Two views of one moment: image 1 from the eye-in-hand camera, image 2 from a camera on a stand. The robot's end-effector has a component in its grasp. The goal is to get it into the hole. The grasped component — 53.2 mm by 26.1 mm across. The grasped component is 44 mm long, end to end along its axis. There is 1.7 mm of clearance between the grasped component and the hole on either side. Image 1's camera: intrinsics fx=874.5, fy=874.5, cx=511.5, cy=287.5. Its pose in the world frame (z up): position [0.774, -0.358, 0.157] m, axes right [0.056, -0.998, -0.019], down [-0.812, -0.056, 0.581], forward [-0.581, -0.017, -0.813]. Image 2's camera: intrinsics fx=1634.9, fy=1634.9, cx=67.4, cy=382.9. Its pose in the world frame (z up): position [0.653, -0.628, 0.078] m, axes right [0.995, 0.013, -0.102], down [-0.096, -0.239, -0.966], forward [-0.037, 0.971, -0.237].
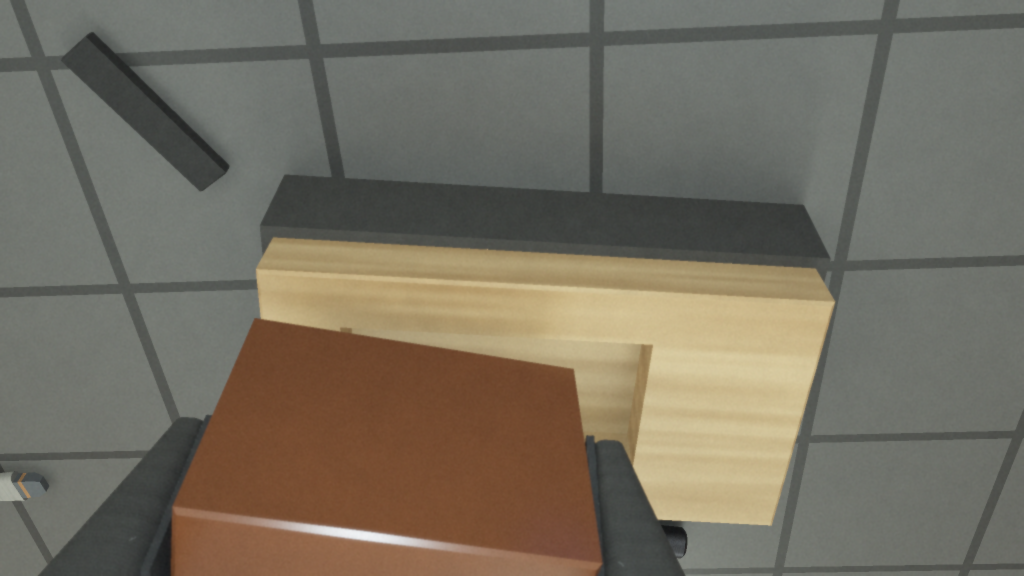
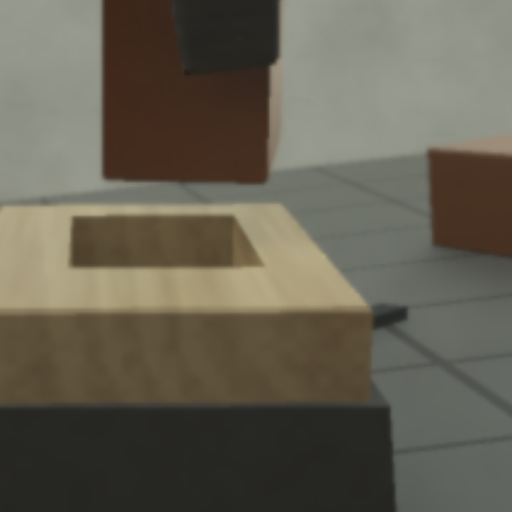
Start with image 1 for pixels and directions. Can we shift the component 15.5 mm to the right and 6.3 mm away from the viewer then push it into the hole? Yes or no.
No. Swing the component's tail end 2 degrees to the left, pivoting on its leading end. Roll it 9 degrees anticlockwise, as seen from its tail end. Then make that move, and slide it straight in.
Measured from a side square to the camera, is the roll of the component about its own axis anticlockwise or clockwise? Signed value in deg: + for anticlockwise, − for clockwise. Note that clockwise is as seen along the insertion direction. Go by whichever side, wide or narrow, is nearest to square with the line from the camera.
-3
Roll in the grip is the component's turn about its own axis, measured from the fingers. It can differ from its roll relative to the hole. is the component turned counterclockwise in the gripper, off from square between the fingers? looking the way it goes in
no
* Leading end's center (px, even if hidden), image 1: x=406, y=403
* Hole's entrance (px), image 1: x=493, y=401
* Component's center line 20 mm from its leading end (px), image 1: x=396, y=483
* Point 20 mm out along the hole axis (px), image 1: x=489, y=473
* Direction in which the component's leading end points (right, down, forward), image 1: [-0.02, -0.50, 0.87]
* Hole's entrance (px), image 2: x=159, y=238
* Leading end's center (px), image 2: x=198, y=159
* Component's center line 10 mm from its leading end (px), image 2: x=199, y=101
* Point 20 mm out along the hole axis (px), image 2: x=159, y=117
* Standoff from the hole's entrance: 11.5 mm
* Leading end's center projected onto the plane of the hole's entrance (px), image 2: x=197, y=225
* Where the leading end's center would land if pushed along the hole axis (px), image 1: x=413, y=365
